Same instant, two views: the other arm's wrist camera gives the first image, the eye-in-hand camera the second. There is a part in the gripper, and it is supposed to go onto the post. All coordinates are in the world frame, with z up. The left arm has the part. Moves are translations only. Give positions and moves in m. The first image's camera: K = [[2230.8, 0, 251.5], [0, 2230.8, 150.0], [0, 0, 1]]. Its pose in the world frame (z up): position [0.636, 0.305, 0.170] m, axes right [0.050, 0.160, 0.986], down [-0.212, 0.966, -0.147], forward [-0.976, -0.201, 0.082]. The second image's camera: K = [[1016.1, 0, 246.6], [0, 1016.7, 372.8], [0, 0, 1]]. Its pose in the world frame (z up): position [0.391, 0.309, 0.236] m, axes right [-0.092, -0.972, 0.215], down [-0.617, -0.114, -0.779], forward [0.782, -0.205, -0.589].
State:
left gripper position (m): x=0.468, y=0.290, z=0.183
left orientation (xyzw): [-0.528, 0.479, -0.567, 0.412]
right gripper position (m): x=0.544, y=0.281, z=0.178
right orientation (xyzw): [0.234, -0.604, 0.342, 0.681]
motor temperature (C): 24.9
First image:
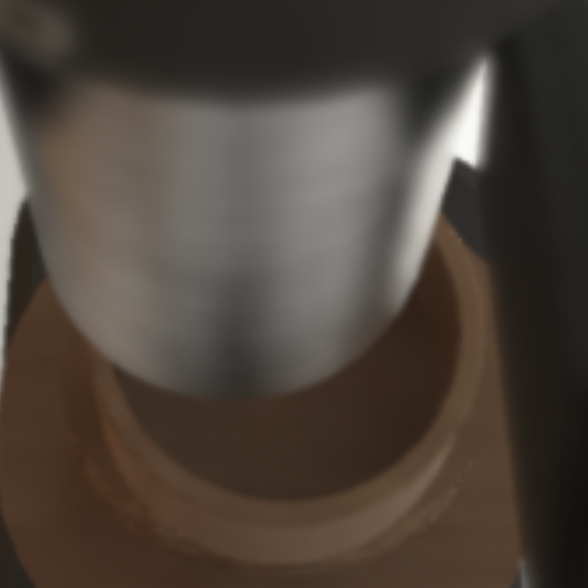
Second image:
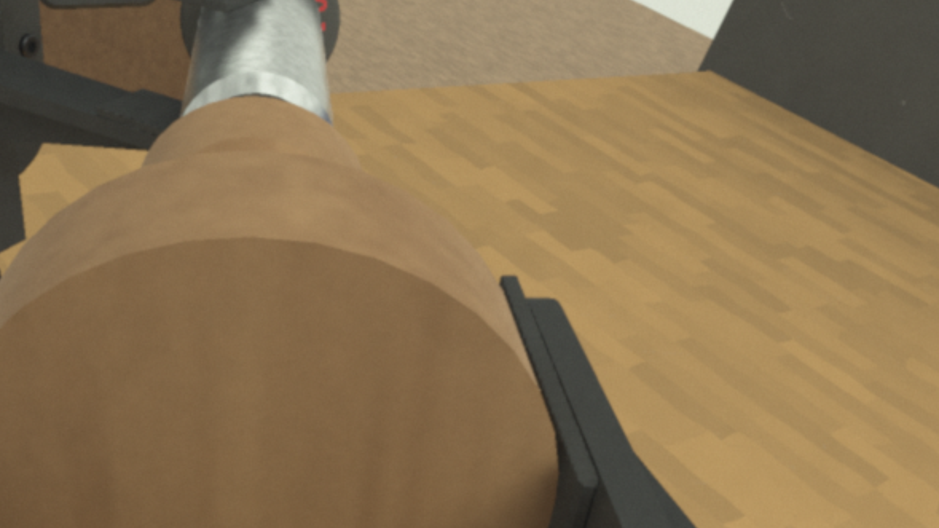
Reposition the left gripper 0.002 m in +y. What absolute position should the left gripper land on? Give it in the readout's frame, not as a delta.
x=0.468, y=0.292, z=0.183
